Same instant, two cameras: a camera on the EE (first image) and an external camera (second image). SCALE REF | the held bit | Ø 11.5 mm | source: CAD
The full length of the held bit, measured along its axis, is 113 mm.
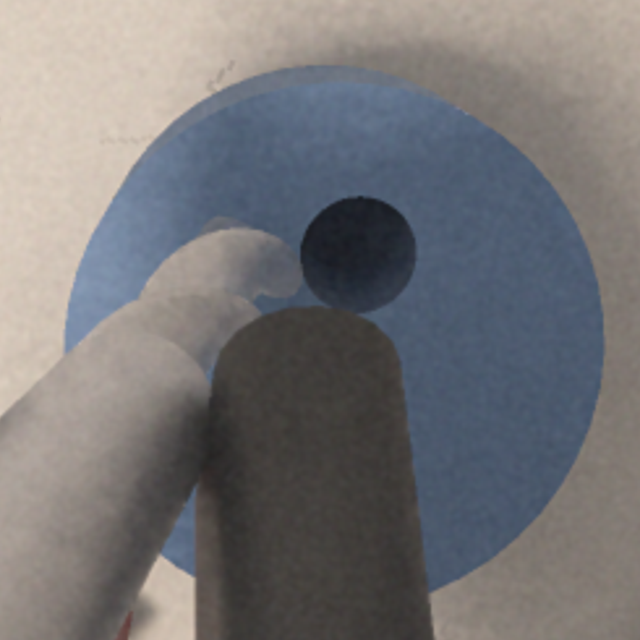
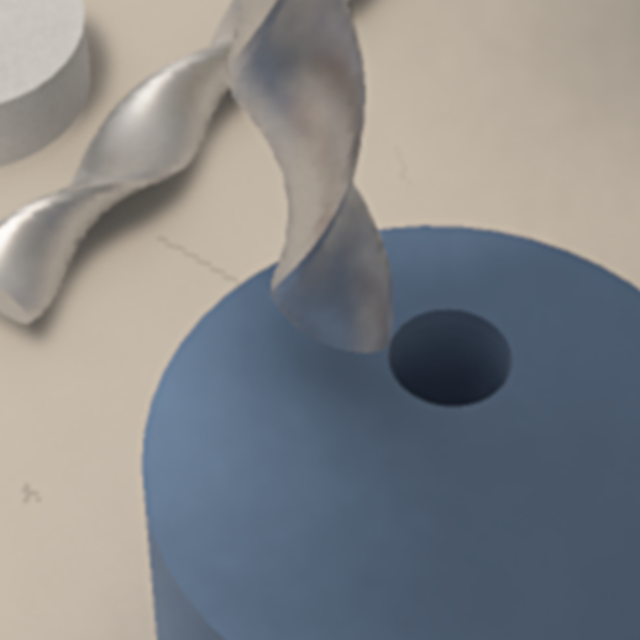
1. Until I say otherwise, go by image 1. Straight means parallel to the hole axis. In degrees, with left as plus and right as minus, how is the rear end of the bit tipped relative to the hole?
+7°
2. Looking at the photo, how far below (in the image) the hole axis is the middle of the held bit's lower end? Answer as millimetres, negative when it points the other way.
-0.7
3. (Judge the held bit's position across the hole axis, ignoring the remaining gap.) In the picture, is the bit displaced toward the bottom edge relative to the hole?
No
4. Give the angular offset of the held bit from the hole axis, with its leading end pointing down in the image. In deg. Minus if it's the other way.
0
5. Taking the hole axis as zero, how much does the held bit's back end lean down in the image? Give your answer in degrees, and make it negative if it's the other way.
0
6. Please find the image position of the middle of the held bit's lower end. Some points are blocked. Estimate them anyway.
(251, 257)
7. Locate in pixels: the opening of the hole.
(358, 255)
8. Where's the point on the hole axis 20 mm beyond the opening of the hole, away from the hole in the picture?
(372, 291)
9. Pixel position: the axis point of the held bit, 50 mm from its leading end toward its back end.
(166, 370)
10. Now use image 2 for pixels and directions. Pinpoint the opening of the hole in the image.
(450, 357)
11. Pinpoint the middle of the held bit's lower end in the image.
(337, 324)
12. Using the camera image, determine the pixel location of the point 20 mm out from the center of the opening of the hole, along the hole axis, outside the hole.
(464, 223)
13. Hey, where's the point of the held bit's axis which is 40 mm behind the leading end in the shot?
(287, 26)
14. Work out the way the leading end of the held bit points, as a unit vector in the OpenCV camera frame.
[0.12, 0.58, 0.80]
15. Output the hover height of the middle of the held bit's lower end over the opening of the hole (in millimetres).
6.1 mm
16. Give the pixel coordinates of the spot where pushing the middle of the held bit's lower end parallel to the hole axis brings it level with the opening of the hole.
(336, 362)
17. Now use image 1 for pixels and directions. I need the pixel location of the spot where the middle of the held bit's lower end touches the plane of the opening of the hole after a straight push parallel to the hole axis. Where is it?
(251, 247)
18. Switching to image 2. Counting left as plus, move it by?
-11.1 mm
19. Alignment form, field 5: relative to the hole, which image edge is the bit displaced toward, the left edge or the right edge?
Left edge
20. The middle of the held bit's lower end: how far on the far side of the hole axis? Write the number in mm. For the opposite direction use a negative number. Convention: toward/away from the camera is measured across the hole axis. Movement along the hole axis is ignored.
-1.7
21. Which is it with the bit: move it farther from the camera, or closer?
Move it farther from the camera, 1.7 mm.
